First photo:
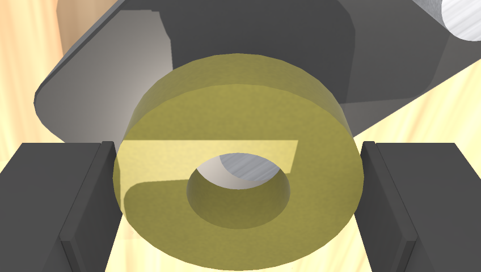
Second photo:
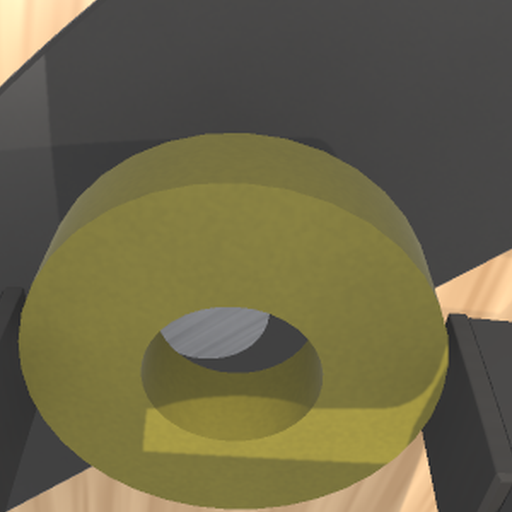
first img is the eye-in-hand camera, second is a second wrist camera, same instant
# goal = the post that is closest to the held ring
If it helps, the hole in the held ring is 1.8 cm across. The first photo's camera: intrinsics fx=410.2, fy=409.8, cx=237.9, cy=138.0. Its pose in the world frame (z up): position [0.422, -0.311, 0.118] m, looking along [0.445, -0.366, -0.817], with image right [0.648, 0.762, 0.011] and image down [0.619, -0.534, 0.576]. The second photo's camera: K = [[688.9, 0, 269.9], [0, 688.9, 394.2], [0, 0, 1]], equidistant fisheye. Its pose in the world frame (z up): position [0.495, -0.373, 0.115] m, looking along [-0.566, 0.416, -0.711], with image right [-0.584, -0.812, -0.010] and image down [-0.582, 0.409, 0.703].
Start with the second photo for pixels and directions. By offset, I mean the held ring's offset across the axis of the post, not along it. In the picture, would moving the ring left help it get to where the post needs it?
Yes
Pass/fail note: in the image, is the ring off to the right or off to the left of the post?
Off to the right
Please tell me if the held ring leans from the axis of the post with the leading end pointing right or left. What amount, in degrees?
left, 1 deg
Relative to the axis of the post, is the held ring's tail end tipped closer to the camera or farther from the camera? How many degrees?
closer, 1 deg
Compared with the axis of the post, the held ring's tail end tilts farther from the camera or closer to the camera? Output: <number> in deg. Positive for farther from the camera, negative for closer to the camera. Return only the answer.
-1
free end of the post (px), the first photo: (256, 152)
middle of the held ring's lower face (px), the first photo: (238, 155)
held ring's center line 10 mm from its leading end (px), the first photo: (238, 190)
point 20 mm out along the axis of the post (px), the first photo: (262, 230)
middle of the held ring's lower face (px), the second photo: (235, 313)
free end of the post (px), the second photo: (204, 310)
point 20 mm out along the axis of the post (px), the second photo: (186, 446)
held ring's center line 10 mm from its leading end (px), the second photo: (231, 374)
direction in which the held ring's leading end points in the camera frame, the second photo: [0.00, -0.70, 0.72]
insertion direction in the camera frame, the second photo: [0.01, -0.70, 0.71]
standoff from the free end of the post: 0.5 mm
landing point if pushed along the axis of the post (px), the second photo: (235, 310)
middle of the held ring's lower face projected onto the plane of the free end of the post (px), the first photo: (238, 153)
